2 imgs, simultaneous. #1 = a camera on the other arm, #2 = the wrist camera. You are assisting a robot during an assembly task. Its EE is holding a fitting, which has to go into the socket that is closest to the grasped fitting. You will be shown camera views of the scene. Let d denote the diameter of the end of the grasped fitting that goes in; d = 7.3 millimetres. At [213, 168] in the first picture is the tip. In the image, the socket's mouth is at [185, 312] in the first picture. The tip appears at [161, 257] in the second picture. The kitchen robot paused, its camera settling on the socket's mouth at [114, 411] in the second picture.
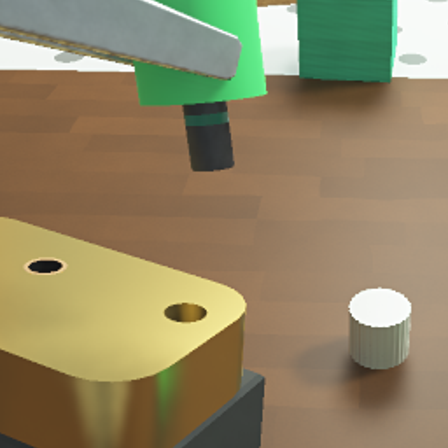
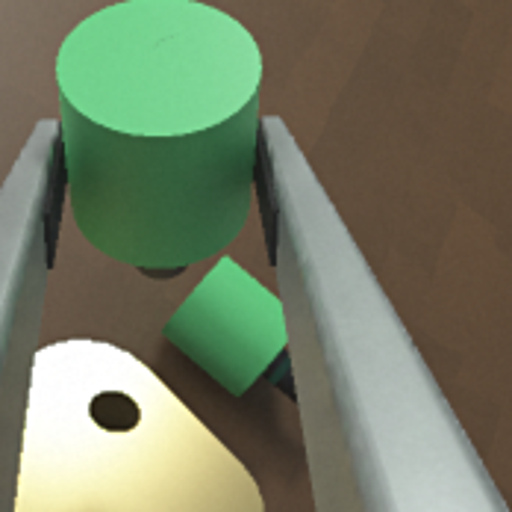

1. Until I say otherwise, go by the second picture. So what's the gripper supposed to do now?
Tilt the fitting's rear end 11 deg right and 9 deg to the far side, pivoting on its tip. Shift the fitting 4.0 mm to the near side. Then push it straight in.
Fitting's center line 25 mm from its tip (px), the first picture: [192, 15]
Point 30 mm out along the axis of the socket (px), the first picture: [189, 154]
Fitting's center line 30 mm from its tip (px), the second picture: [159, 78]
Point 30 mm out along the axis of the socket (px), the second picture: [158, 267]
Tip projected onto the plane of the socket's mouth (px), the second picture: [121, 390]
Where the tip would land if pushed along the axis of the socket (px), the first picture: [207, 312]
